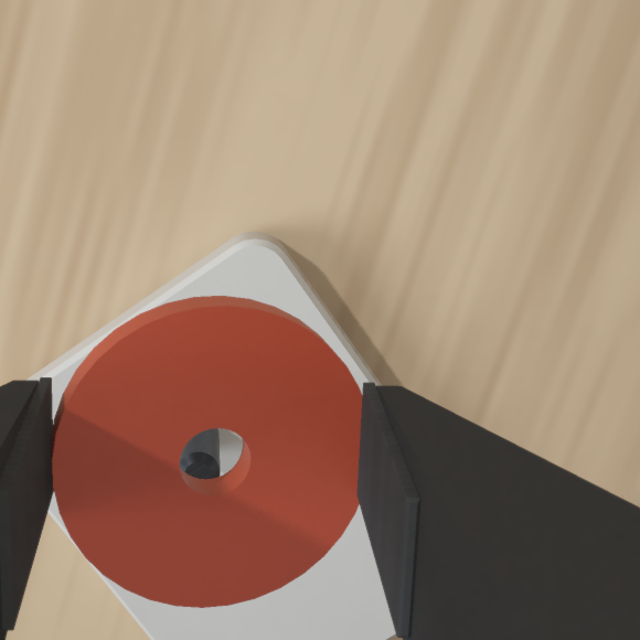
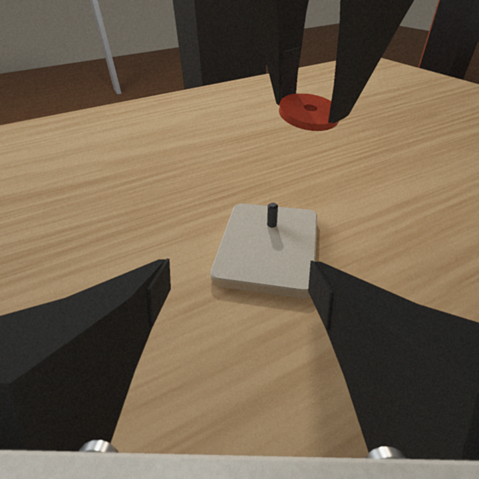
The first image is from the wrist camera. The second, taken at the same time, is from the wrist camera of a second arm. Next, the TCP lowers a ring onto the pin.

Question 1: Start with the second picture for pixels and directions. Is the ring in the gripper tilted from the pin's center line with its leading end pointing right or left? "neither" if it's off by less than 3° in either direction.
left

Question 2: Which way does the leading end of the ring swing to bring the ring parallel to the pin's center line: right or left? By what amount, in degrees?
right, 8°

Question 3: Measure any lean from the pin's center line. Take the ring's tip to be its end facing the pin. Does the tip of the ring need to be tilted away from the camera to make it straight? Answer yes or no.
no

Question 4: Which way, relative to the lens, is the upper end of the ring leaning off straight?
Toward the lens

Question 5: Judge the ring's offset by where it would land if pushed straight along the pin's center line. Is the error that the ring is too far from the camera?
Yes

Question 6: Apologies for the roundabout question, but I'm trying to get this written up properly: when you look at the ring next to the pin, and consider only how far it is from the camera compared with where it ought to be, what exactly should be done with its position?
Move it closer to the camera
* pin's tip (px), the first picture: (198, 475)
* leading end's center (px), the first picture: (208, 446)
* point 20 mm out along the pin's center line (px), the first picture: (197, 531)
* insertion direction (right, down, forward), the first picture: [0.02, -0.28, 0.96]
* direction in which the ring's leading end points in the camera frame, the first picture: [-0.16, -0.27, 0.95]
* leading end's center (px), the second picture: (308, 115)
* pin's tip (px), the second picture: (272, 204)
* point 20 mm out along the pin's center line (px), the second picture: (274, 178)
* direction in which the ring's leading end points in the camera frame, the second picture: [-0.08, 0.65, 0.75]
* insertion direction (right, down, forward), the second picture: [0.04, 0.75, 0.66]
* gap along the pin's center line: 52.0 mm
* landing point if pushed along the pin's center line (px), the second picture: (300, 189)
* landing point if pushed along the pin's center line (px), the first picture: (207, 317)
